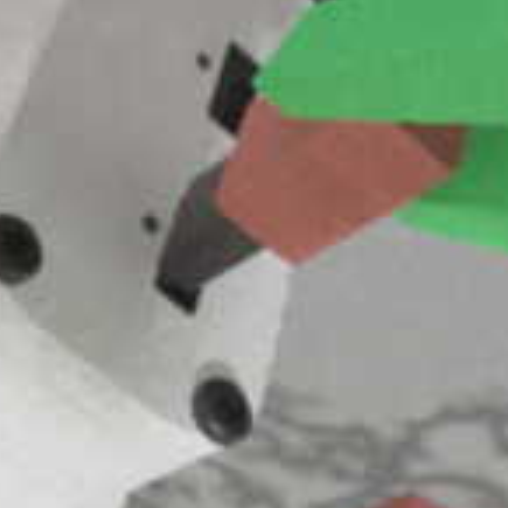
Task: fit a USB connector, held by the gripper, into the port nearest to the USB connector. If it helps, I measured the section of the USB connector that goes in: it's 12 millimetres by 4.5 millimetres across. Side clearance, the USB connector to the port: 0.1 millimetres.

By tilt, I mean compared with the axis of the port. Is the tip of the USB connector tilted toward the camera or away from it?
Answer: away

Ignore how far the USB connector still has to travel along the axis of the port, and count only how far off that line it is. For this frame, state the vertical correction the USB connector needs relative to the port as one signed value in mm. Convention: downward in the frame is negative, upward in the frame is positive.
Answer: -1.5 mm

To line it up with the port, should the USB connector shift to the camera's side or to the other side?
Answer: the other side

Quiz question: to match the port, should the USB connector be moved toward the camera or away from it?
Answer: Away from it

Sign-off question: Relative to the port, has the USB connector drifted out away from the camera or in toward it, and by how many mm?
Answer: In toward the camera, 2.9 mm
